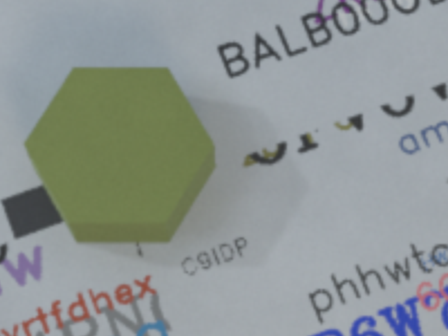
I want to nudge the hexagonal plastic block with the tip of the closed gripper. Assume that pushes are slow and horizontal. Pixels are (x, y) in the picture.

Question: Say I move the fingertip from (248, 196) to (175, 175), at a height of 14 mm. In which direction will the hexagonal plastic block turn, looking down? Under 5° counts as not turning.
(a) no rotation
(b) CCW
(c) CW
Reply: a

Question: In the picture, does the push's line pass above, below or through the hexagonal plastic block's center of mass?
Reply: Through it

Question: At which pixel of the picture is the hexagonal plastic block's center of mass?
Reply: (121, 155)
